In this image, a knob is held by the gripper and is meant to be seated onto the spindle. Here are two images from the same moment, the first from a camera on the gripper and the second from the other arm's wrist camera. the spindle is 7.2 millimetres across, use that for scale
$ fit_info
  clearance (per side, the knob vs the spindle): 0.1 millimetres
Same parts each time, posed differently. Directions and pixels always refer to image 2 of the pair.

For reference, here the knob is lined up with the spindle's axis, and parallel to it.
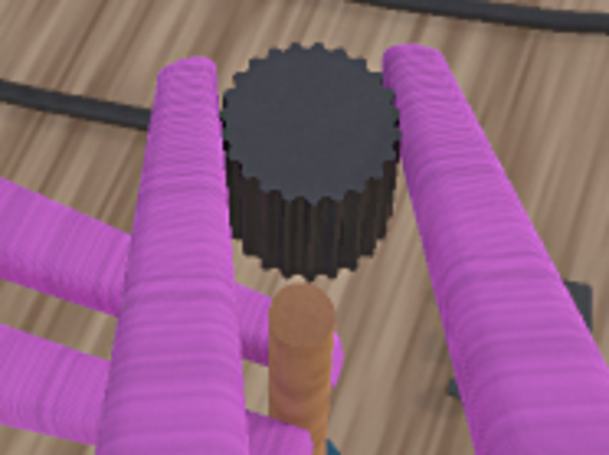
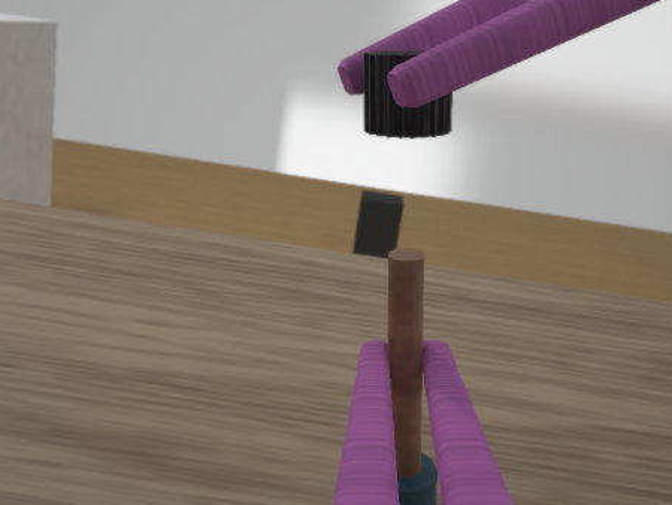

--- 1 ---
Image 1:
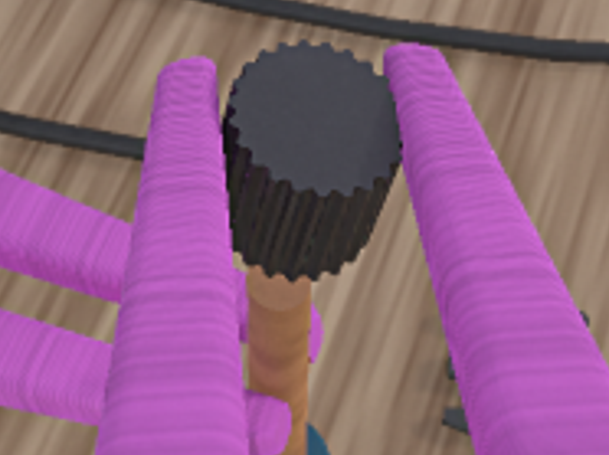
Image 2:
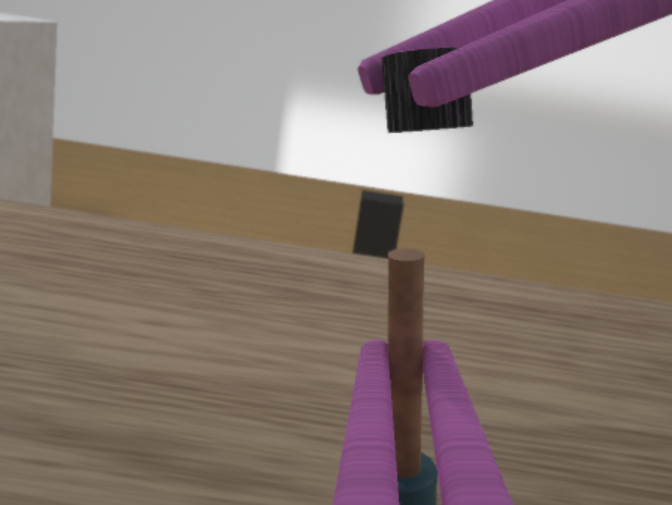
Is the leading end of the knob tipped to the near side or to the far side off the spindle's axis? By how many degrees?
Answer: 9° to the near side
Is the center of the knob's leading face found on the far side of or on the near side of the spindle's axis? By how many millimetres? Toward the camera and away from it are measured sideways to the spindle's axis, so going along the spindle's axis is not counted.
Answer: 3.1 mm to the far side

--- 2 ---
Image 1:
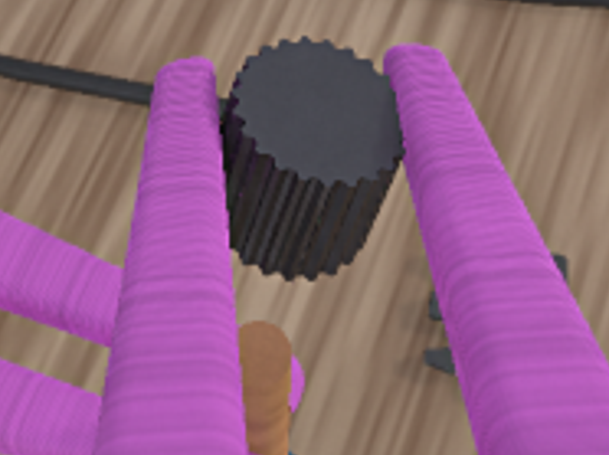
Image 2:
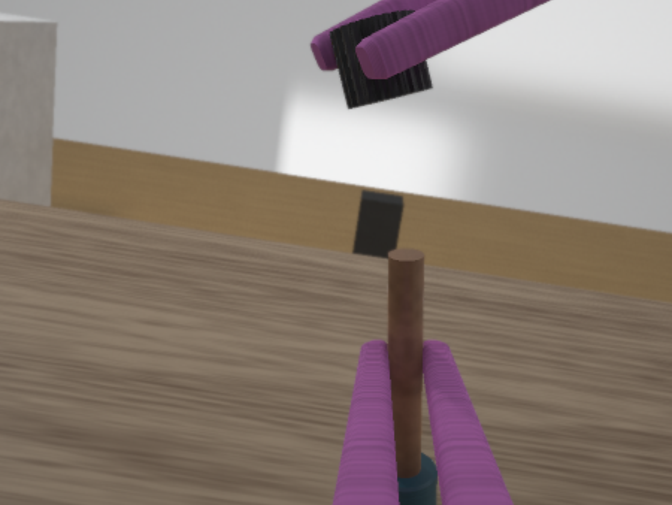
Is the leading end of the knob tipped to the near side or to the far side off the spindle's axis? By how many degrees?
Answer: 7° to the near side
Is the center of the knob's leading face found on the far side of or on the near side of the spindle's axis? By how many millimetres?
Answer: 1.2 mm to the far side

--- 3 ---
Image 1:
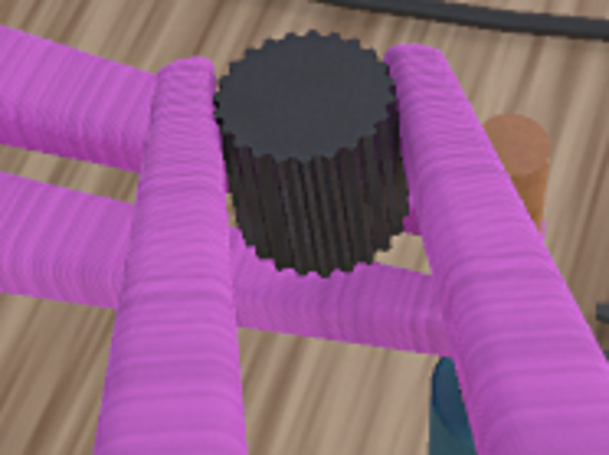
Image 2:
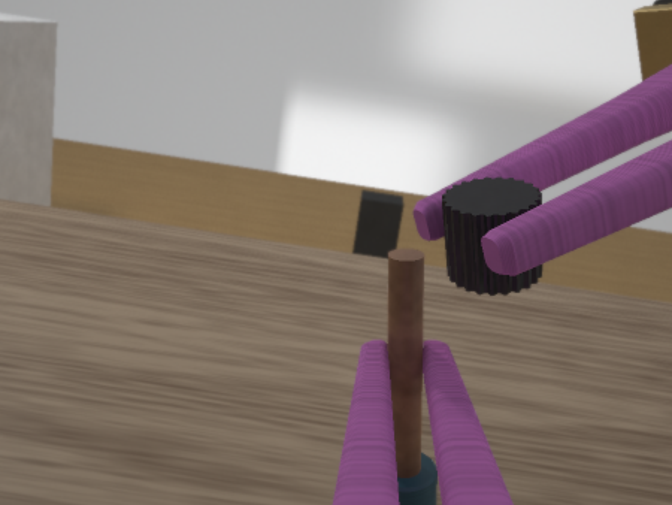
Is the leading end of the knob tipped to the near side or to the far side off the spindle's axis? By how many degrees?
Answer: 8° to the far side
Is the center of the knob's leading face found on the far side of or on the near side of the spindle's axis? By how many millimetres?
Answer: 12.6 mm to the near side

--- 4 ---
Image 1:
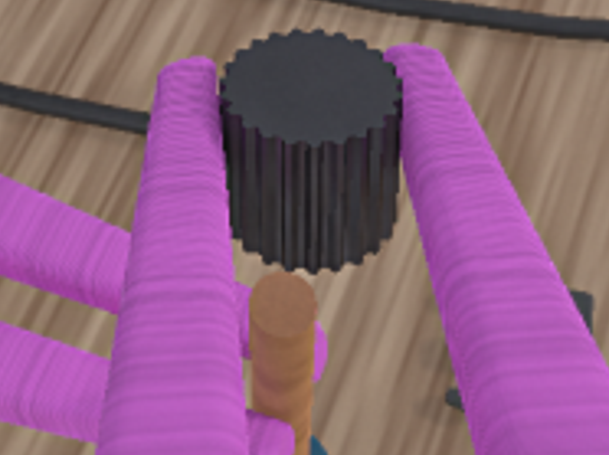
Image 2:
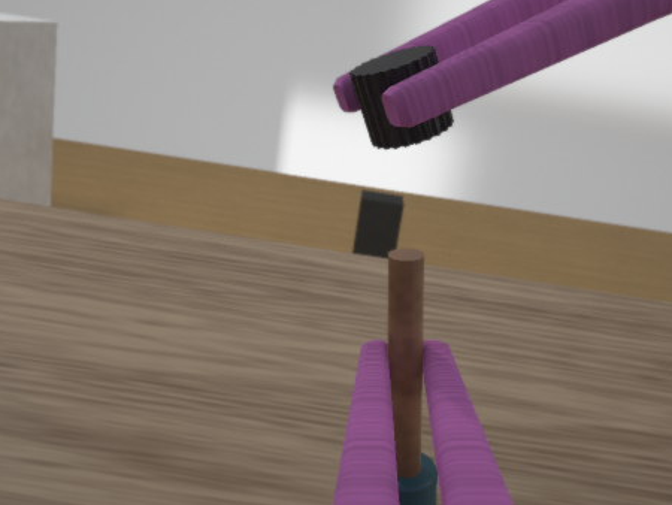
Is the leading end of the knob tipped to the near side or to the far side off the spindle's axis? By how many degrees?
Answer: 8° to the far side
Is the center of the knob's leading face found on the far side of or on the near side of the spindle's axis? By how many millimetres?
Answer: 2.9 mm to the far side

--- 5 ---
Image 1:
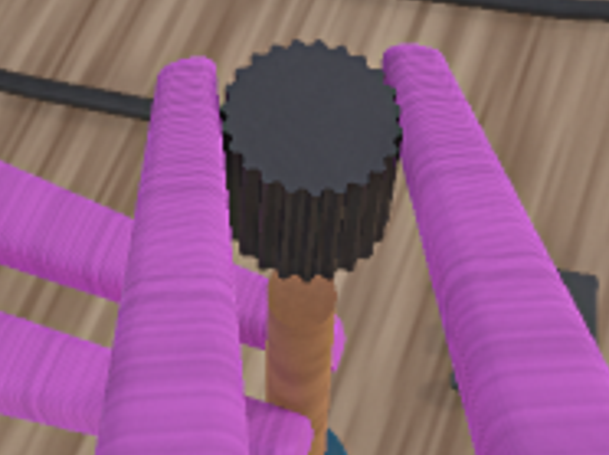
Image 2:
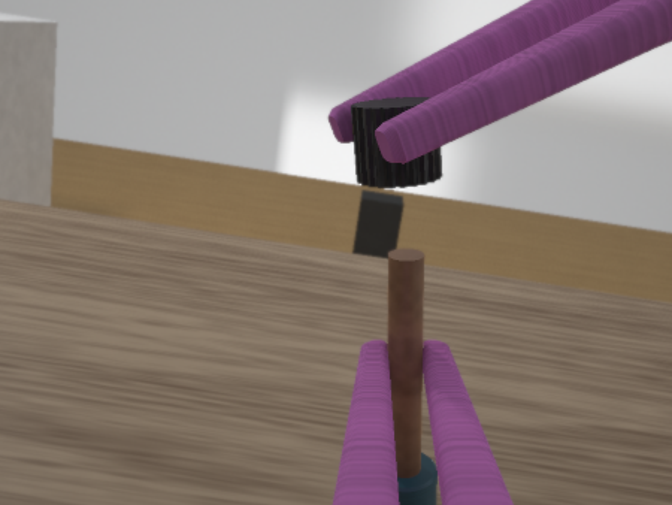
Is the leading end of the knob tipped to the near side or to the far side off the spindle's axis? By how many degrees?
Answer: 0°
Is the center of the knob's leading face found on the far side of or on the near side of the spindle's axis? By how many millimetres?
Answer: 0.7 mm to the near side
